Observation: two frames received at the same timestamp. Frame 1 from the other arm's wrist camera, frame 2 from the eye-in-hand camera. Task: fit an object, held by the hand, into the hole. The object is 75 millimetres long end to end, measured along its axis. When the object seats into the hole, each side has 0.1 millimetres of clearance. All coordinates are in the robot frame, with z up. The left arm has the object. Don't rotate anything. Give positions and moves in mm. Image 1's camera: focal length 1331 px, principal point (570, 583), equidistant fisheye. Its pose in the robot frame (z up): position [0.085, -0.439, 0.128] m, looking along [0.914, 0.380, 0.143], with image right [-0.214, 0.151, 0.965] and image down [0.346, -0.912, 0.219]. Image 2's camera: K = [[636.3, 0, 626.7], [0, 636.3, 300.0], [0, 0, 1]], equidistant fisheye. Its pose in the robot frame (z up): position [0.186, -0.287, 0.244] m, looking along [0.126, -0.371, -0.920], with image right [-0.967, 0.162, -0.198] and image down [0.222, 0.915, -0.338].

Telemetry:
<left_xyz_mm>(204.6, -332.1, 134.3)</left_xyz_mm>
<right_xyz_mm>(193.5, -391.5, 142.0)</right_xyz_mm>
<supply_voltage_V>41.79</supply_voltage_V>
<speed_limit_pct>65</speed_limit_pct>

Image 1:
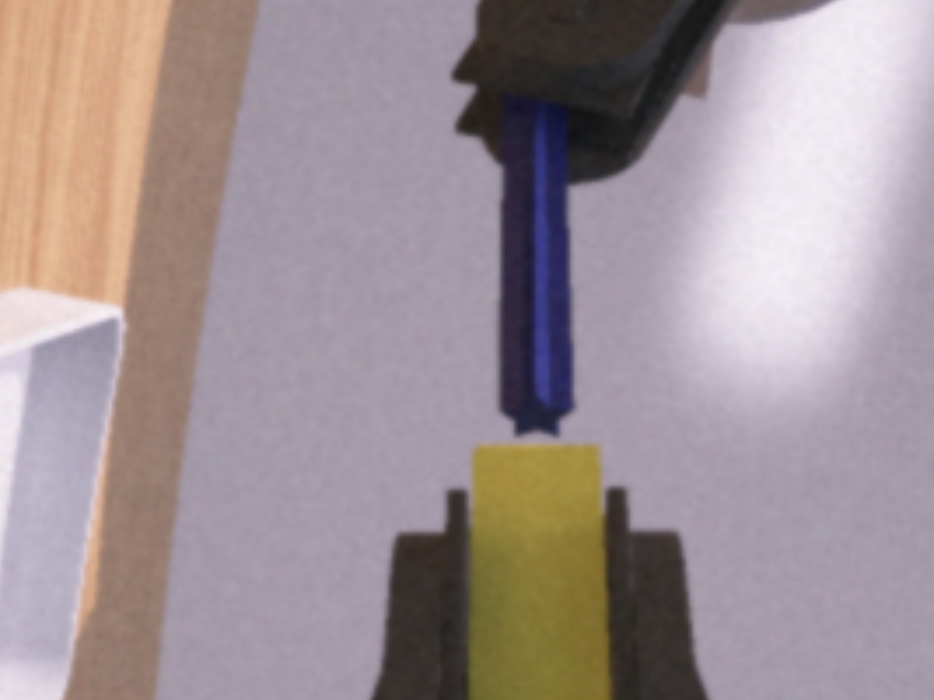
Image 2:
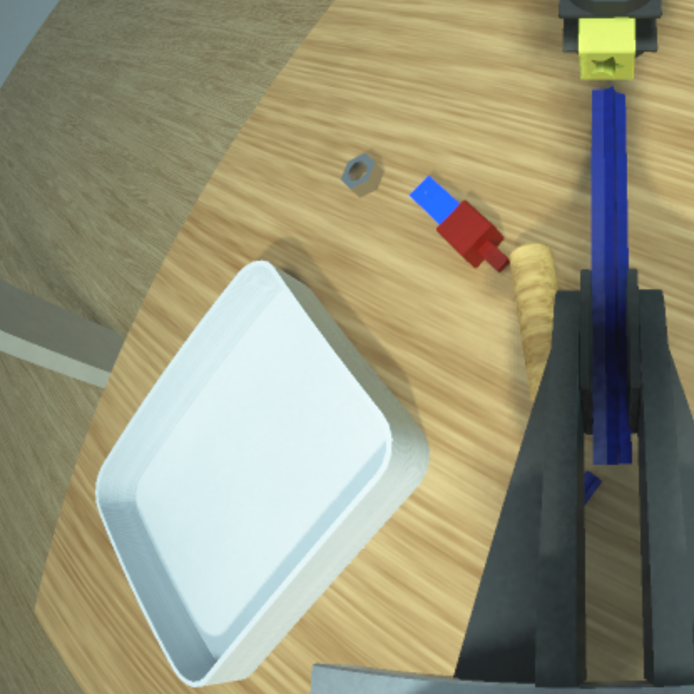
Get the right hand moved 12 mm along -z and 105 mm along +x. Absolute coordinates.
(298.5, -391.5, 130.0)

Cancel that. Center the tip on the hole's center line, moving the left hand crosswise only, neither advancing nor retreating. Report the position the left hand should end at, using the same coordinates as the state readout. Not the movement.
(204.6, -332.1, 134.3)

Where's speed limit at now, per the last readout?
65%
